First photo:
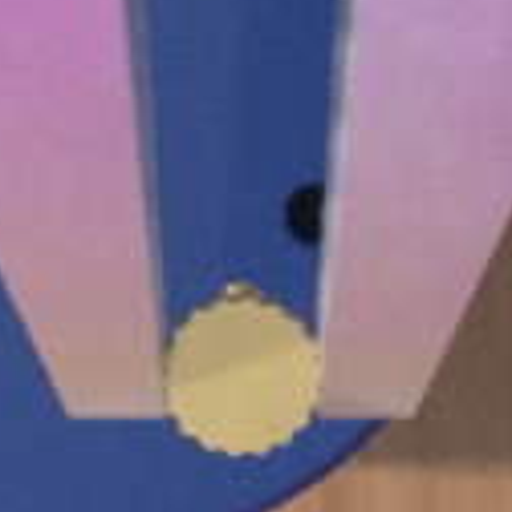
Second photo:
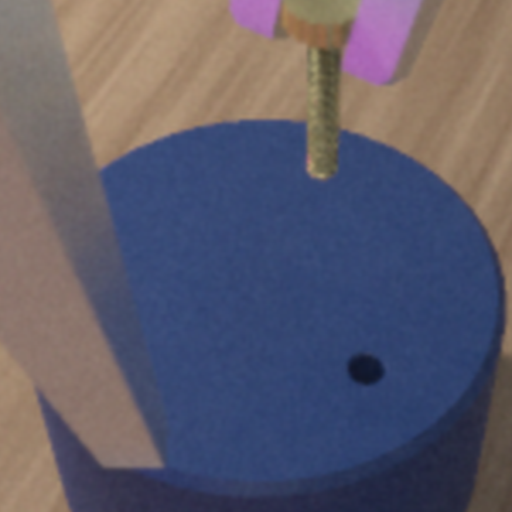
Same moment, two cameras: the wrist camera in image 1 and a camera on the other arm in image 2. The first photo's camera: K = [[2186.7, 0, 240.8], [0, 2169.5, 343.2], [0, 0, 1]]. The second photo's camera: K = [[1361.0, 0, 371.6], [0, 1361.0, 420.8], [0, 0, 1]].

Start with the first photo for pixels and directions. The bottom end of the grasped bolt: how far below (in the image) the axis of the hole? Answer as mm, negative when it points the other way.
2.4
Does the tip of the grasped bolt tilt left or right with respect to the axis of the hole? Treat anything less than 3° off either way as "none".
none
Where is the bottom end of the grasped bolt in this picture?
(241, 309)
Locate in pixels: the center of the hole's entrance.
(317, 214)
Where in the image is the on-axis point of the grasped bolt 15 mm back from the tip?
(241, 345)
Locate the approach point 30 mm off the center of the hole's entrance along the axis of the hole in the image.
(331, 259)
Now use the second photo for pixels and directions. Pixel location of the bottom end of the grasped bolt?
(322, 168)
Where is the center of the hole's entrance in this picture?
(366, 368)
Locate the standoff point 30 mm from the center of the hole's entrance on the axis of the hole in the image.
(375, 231)
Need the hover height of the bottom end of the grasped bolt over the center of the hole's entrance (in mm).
39.7
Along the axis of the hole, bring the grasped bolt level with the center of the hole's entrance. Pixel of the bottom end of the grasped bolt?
(320, 359)
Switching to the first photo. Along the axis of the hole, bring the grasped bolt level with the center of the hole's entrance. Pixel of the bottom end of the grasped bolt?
(241, 241)
